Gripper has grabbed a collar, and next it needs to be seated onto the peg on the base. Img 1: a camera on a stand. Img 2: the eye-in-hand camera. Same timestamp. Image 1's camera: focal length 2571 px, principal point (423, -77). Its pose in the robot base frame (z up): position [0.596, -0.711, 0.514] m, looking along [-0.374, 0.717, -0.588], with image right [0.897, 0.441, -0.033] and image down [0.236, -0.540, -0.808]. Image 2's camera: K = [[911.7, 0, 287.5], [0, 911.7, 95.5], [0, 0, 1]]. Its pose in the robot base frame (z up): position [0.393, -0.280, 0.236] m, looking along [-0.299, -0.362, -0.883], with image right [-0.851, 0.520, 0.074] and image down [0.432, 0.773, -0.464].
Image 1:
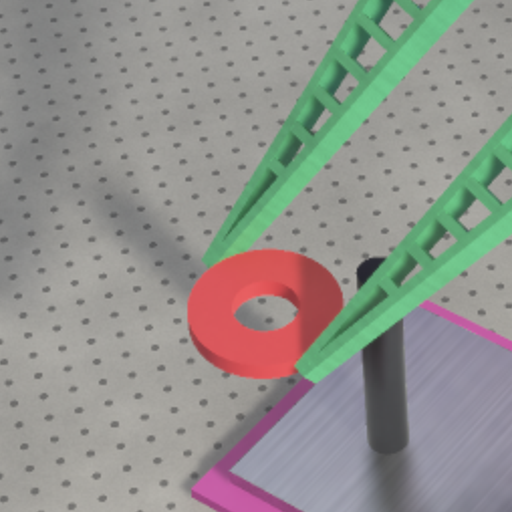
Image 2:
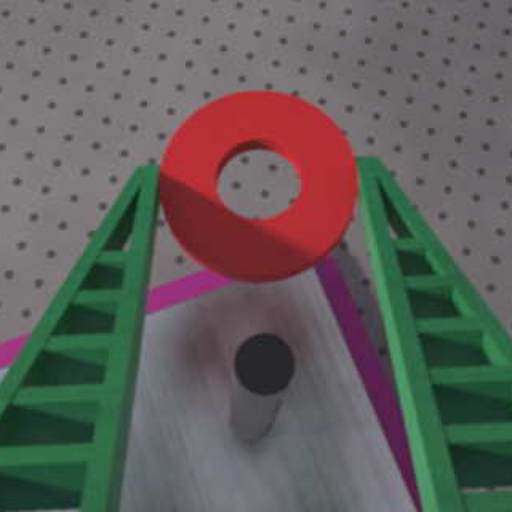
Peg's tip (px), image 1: (378, 272)
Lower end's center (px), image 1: (266, 320)
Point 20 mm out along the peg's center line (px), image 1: (374, 212)
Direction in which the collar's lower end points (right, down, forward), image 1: [0.00, 0.78, 0.63]
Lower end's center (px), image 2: (259, 188)
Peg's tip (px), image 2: (264, 363)
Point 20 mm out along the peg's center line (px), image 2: (271, 338)
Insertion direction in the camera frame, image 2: [-0.07, 0.46, 0.88]
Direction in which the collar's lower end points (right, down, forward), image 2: [-0.01, 0.46, 0.89]
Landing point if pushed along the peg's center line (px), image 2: (258, 193)
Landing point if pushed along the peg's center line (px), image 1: (267, 329)
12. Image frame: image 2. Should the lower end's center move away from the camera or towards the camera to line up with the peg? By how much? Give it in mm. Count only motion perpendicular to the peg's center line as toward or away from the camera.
Towards, 32.1 mm
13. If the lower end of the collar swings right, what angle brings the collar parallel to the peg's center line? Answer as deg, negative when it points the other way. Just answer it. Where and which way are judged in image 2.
-3
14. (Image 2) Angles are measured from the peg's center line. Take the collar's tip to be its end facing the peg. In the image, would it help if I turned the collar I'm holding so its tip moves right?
No
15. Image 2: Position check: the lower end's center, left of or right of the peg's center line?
Left
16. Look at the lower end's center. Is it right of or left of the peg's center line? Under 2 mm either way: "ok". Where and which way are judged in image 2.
Left
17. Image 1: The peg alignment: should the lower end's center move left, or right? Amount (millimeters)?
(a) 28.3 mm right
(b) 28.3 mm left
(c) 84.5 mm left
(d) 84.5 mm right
a
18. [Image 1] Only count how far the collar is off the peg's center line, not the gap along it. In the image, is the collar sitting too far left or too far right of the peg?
Left
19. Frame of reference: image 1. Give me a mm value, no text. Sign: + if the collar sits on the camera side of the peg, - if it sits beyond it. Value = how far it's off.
16.5
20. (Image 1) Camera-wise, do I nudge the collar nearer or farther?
farther
